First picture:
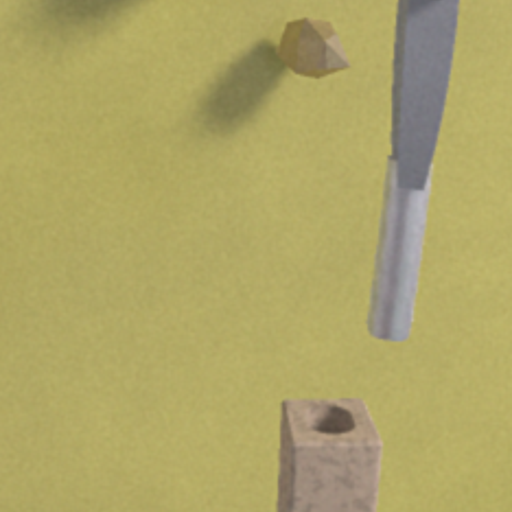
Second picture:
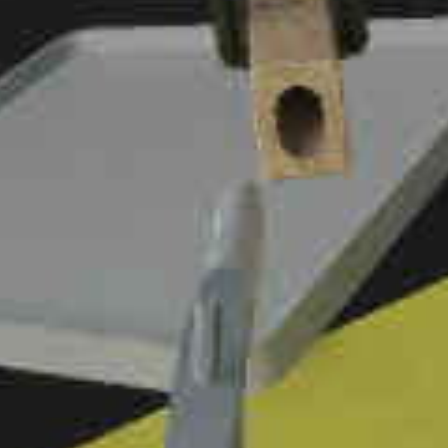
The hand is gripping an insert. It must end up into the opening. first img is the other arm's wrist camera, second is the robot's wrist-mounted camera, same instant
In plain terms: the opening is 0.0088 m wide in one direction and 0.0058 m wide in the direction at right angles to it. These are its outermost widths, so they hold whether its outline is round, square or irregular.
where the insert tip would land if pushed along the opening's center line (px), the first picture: (382, 401)
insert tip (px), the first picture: (387, 331)
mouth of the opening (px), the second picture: (300, 122)
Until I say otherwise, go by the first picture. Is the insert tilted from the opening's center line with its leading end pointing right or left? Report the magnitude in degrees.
4° left
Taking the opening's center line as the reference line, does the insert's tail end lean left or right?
right
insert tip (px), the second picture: (242, 215)
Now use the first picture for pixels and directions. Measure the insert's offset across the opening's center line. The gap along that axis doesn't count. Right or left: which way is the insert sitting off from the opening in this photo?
right
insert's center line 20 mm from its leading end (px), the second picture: (227, 320)
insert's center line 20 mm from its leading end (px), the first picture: (408, 171)
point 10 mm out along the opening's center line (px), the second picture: (304, 162)
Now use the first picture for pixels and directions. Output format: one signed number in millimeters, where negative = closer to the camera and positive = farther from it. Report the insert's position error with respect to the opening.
7
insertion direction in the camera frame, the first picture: [-0.01, 0.97, 0.24]
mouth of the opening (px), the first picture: (329, 419)
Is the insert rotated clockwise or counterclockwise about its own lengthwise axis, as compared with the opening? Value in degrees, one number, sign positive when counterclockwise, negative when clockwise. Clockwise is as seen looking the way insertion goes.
-8
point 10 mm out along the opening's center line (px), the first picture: (334, 340)
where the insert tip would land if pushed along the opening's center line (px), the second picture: (242, 174)
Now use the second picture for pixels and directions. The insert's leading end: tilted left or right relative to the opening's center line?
right
